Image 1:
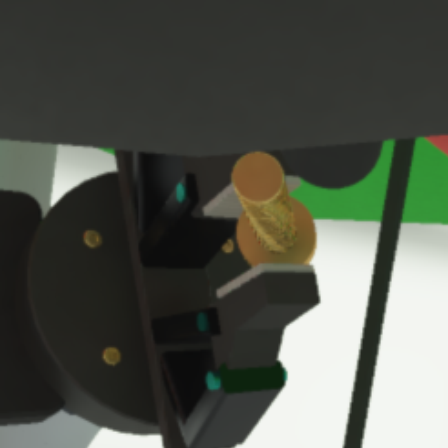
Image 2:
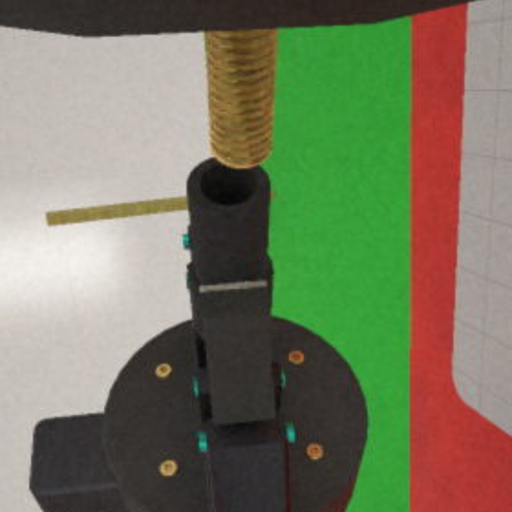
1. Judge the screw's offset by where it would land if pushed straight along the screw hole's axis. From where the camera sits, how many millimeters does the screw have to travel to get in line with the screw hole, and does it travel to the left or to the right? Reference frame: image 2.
2 mm, to the left
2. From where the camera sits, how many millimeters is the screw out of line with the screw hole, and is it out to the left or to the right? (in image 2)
2 mm, to the right
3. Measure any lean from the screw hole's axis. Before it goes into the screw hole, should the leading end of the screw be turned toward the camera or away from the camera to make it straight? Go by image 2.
away
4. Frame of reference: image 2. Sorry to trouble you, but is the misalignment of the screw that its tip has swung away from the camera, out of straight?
No
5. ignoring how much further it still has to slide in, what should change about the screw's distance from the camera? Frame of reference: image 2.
make it farther
